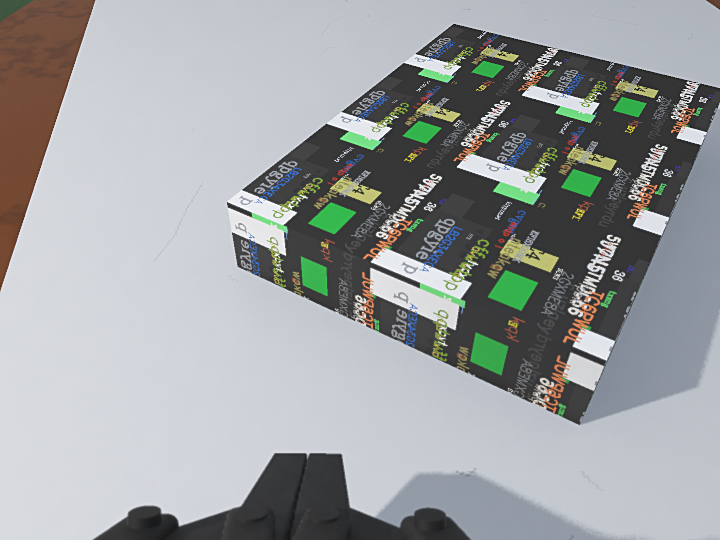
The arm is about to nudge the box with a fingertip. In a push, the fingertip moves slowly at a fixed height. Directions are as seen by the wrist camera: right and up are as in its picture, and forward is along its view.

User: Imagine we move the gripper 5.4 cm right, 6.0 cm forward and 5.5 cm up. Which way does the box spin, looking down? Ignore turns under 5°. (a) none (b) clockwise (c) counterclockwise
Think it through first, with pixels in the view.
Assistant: The push goes from [307, 507] to [510, 241].
In the view, it goes mostly up.
The center of mass is at [500, 171]. Projected to the push's height, it's at [502, 158].
The push's line passes right of the center of mass.
Pushing up, right of the center of mass, turns it counterclockwise.
Answer: c
